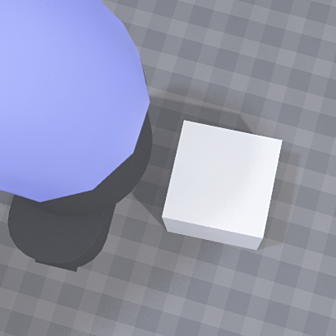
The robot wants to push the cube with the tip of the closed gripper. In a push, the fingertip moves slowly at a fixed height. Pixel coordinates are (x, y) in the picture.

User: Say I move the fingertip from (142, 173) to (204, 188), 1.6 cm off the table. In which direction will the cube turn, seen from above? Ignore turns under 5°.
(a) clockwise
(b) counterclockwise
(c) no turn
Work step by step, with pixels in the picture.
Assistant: In the picture, it goes mostly right.
The center of mass is at (221, 188).
The push's line passes through the center of mass.
Pushing right, through the center of mass, slides it with almost no turn.
Answer: c
